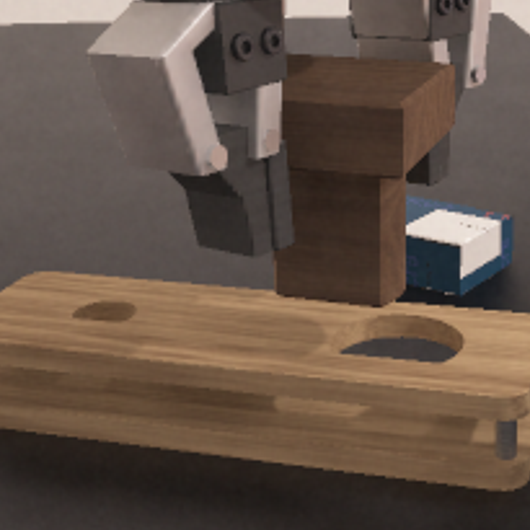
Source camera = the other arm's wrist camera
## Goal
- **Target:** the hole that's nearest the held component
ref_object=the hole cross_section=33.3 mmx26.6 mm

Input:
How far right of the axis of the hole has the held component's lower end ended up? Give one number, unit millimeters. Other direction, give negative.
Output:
-13

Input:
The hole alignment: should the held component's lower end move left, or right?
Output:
right

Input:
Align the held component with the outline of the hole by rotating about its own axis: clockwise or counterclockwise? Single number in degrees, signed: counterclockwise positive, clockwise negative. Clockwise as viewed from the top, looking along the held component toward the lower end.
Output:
2

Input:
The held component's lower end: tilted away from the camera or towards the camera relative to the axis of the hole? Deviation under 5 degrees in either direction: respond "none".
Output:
none

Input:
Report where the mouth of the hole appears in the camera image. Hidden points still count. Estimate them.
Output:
[396, 341]

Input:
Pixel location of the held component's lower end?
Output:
[340, 289]

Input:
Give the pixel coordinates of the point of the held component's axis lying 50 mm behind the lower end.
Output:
[336, 83]

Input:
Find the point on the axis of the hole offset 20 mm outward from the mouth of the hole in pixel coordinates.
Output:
[395, 265]

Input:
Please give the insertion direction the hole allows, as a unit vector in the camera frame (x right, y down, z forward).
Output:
[0.01, 0.94, 0.35]

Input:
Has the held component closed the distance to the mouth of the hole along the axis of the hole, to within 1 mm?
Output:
no

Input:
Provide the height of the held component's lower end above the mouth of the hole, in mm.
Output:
15 mm

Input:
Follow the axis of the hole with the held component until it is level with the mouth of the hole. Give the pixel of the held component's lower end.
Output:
[342, 346]

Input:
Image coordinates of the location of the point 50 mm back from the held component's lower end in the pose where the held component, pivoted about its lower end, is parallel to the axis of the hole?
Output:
[333, 82]

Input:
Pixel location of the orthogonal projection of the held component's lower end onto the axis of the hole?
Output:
[395, 284]
